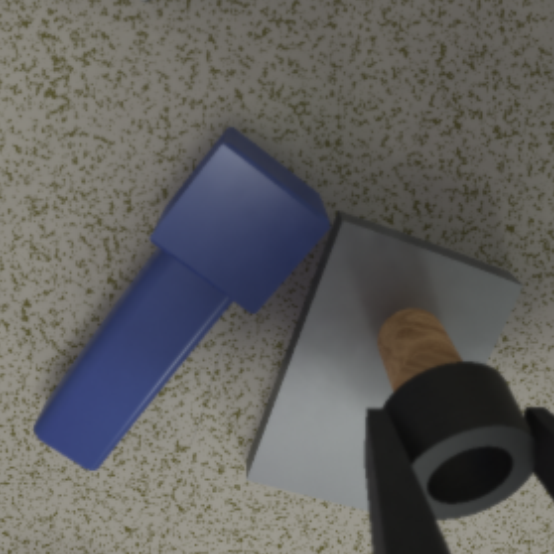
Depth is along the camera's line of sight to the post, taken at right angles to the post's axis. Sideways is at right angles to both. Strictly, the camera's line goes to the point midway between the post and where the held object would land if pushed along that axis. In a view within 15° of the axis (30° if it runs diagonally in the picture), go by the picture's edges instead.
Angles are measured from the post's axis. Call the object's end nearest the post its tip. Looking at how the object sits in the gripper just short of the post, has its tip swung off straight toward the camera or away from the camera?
Its tip has swung 19.9° toward the camera.
